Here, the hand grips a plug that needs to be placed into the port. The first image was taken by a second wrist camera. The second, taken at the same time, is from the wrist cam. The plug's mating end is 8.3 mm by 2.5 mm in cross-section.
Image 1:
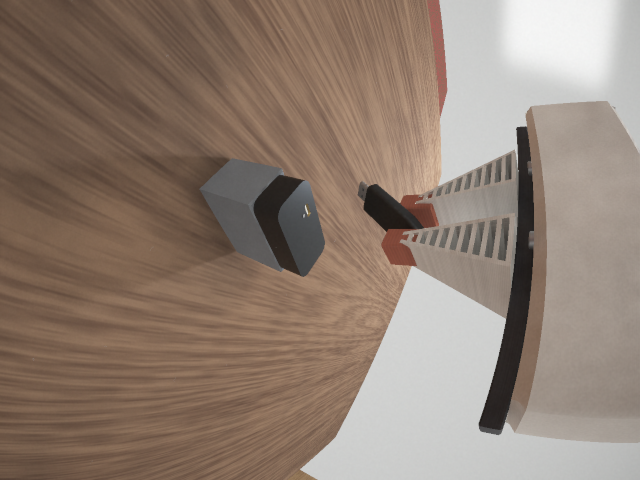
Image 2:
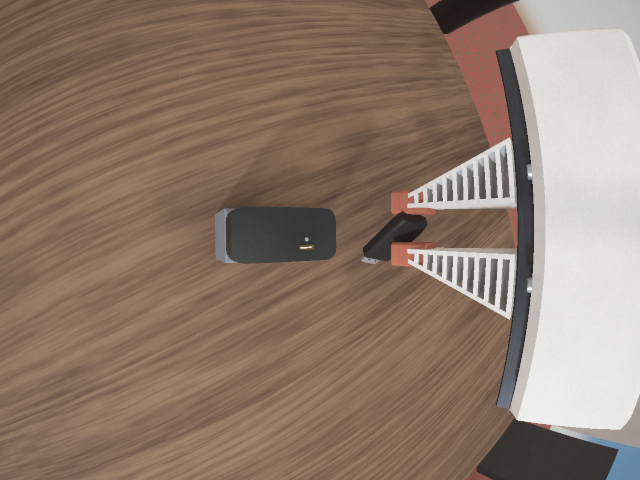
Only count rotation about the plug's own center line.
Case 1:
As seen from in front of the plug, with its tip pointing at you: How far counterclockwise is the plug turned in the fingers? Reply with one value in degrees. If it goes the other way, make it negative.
13
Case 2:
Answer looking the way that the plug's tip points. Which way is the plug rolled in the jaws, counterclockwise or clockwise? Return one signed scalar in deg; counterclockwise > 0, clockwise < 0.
-13
